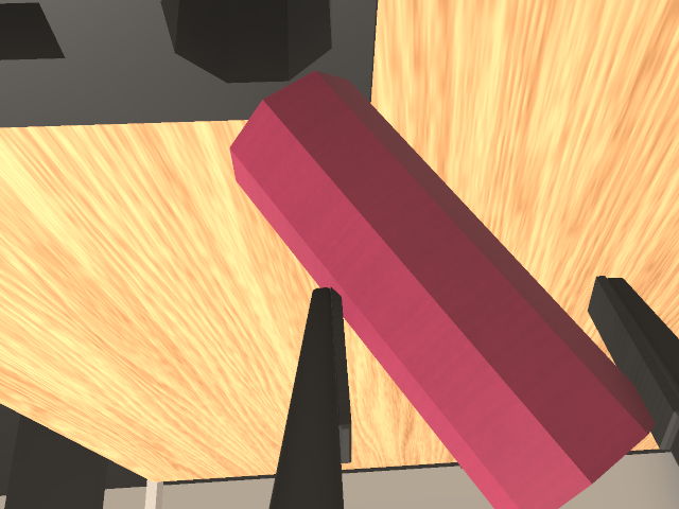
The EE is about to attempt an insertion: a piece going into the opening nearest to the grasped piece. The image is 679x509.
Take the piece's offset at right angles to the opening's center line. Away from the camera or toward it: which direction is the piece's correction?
Toward the camera.
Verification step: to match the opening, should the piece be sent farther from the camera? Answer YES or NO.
NO
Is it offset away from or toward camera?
Away
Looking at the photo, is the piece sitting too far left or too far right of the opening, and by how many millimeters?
Too far right, 8.6 mm
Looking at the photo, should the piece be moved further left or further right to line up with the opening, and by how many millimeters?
Further left, 8.6 mm
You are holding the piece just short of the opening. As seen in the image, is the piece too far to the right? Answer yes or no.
Yes
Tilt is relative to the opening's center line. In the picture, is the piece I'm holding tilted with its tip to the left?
Yes
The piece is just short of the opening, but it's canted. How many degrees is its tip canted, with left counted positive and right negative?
+34°
